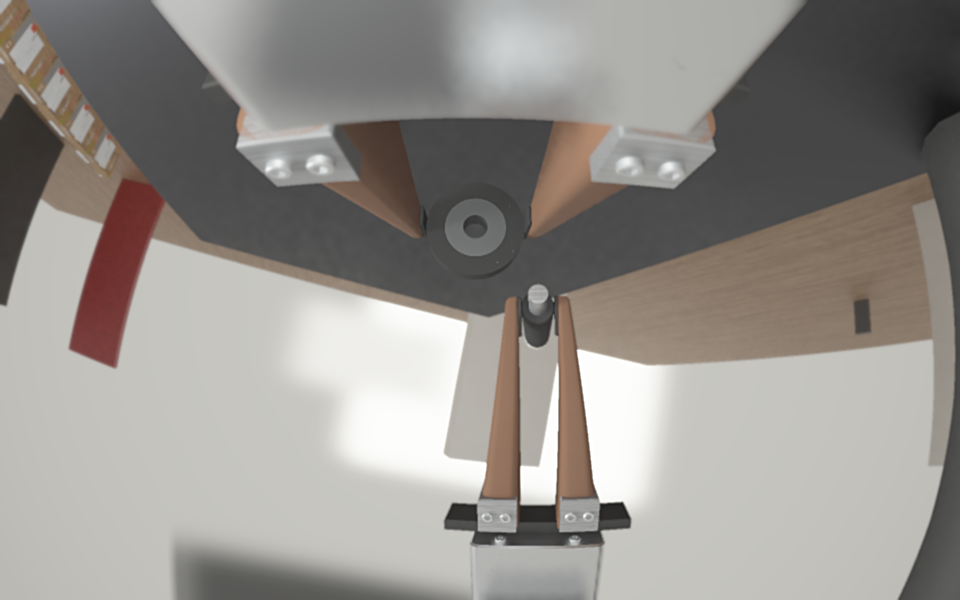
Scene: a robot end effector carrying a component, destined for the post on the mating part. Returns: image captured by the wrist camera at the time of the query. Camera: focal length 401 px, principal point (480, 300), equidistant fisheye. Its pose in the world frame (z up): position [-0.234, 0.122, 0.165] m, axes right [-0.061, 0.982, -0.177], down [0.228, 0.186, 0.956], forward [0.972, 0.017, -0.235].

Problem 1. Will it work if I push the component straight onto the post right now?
No. Tilt the component's tail end 6.9 degrees left and 9.2 degrees away from the camera, pivoting on its leading end. Shift the component 20.4 mm right and 26.9 mm towards the camera. Then guide it straight on.

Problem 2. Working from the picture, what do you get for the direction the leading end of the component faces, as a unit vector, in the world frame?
[1.00, 0.03, -0.09]

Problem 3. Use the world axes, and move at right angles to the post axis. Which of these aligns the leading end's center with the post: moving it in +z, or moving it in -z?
+z

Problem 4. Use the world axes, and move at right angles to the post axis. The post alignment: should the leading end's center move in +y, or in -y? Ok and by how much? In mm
+y, 27.6 mm

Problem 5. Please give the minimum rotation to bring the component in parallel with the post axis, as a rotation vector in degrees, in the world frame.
[1, -6, 10]
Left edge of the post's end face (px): (528, 295)
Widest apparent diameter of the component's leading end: 92 px
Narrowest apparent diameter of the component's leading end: 87 px
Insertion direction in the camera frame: [0.13, 0.28, 0.95]
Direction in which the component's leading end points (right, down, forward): [-0.01, 0.14, 0.99]
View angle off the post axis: 16.9 degrees
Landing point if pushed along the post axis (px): (478, 243)
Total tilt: 11.5 degrees
